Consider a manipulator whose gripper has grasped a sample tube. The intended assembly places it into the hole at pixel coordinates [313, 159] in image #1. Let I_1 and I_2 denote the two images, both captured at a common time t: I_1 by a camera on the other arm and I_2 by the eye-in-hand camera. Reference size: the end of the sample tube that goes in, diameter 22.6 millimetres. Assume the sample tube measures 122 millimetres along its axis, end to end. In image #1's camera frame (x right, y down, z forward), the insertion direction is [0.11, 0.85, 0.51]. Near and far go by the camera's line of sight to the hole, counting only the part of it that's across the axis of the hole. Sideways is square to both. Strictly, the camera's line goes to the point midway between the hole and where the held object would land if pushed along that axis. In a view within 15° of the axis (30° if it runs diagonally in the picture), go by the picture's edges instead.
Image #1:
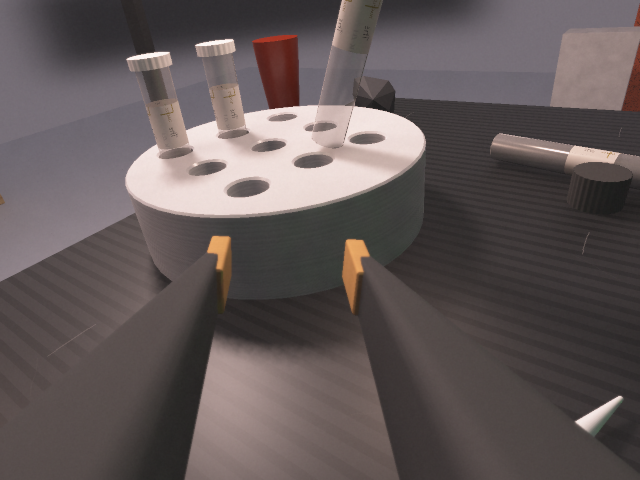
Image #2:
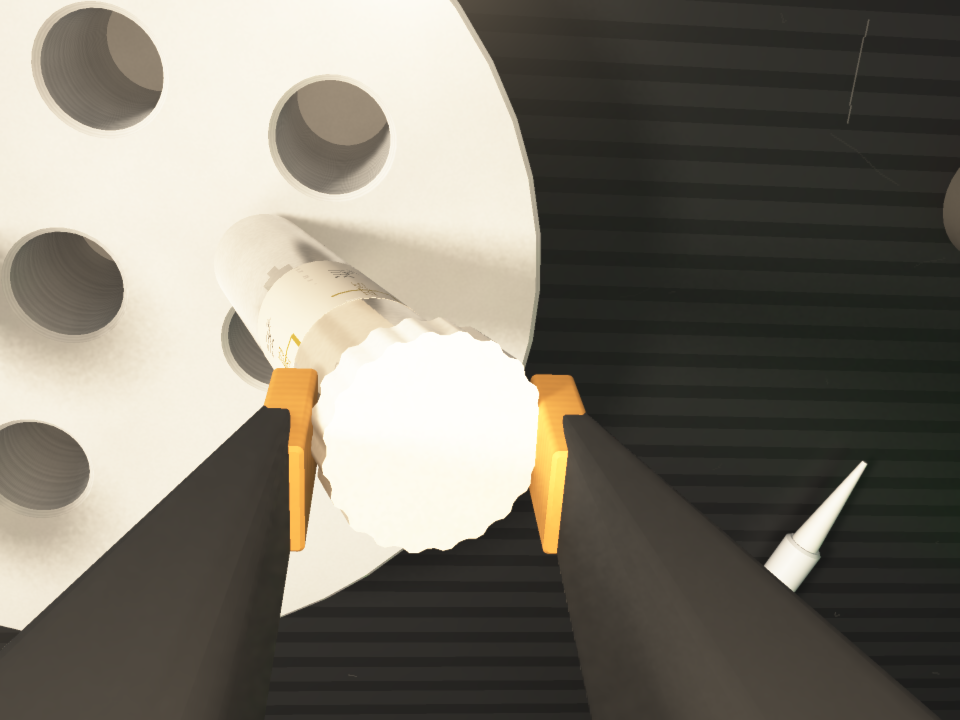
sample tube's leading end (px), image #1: (327, 141)
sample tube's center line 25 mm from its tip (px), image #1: (336, 106)
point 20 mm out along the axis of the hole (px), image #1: (309, 129)
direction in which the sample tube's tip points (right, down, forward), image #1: [-0.21, 0.81, 0.55]
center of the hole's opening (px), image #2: (281, 341)
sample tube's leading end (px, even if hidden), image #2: (263, 262)
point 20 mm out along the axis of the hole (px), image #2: (271, 376)
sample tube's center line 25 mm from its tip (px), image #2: (284, 284)
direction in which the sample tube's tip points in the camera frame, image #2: [-0.36, -0.27, 0.89]
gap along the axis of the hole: 4.5 mm
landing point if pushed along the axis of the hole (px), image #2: (266, 256)
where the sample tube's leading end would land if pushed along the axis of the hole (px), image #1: (327, 148)
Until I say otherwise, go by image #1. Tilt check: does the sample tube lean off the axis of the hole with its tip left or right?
left
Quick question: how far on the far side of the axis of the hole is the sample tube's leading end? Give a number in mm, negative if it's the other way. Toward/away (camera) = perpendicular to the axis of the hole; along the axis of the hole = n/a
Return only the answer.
+18.9
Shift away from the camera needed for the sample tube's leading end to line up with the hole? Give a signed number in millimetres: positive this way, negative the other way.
-18.9
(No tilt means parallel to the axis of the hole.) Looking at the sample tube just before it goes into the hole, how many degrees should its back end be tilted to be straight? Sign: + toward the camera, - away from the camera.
-4°
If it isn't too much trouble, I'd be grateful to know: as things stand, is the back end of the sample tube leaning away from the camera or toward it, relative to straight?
Toward
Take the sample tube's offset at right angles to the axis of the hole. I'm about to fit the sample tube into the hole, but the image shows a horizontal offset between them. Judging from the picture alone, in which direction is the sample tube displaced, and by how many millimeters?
Right, 10.4 mm.
